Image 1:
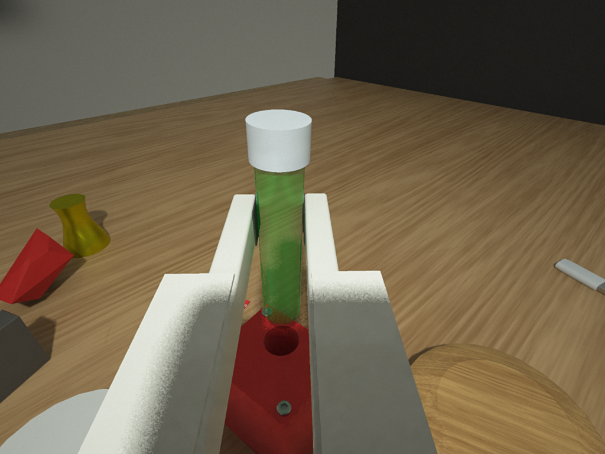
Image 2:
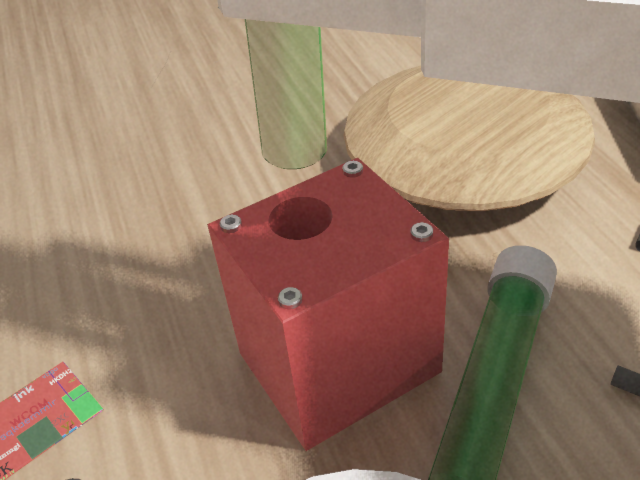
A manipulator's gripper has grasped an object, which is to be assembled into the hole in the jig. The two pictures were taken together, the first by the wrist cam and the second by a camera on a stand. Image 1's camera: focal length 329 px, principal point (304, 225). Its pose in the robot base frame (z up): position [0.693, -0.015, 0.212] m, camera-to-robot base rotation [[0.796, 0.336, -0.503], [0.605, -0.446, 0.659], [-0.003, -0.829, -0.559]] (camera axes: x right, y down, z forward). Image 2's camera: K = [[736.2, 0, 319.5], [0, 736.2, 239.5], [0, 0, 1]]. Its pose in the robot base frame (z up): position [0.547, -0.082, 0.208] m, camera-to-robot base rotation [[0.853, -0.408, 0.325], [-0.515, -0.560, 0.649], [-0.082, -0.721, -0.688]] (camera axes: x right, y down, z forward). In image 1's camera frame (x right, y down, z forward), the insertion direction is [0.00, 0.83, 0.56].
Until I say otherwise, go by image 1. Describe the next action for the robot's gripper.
Shift the object 1 mm left. Then push it straight in.

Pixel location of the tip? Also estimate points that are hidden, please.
(281, 310)

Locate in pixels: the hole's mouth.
(281, 340)

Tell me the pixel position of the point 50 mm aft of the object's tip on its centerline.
(280, 227)

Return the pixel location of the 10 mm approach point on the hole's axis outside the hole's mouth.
(280, 327)

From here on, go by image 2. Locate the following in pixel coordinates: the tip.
(294, 151)

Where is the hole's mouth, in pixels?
(300, 217)

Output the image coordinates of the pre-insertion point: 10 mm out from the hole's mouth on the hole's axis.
(296, 191)

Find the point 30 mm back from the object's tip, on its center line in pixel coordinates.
(285, 52)

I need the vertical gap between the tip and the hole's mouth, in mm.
24 mm

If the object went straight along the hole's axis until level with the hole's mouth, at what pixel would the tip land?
(303, 215)

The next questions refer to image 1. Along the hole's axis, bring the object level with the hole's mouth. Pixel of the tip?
(283, 340)

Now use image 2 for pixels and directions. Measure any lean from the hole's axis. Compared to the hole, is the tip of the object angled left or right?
Left.
